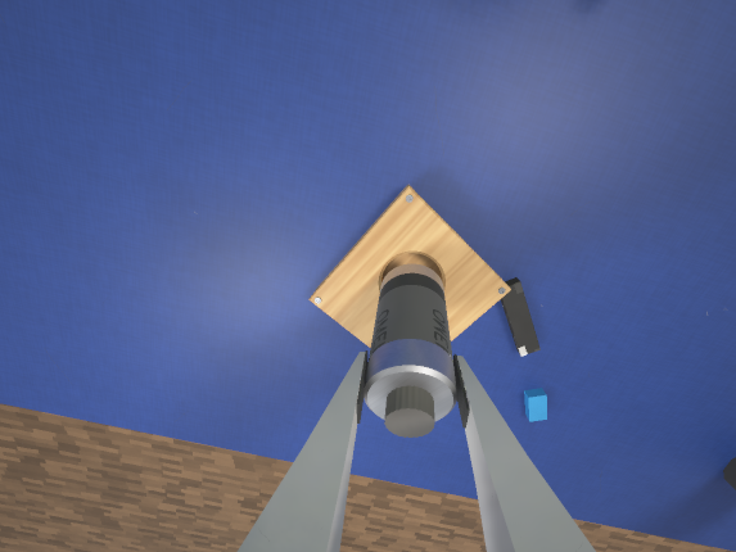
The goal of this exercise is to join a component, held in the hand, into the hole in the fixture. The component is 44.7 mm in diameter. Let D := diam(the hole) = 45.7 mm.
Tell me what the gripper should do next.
Tilt the component's tail end 3 degrees right and 12 degrees towards the camera, pivoting on its leading end. Move the component 1 mm towards the camera. Then push it straight in.
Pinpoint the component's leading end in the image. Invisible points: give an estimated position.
(412, 290)
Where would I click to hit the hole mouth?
(412, 284)
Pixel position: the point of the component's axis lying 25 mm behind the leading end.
(411, 311)
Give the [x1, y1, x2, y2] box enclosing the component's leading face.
[383, 265, 440, 312]
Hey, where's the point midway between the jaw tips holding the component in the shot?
(410, 360)
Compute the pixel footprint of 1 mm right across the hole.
1.4
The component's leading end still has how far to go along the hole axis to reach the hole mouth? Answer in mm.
Can't tell exactly at this size: roughly 2 to 26 mm. A closer look would help.
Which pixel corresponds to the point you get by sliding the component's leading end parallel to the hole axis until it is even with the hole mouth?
(411, 285)
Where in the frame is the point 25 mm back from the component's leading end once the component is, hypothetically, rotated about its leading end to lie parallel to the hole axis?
(413, 303)
